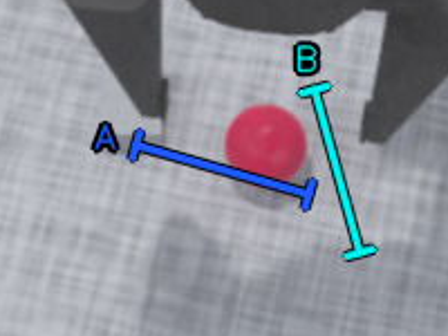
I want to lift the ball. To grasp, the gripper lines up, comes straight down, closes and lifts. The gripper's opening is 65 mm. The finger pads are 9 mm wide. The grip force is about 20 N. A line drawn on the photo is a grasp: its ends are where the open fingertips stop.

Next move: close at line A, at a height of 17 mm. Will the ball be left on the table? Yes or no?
Yes
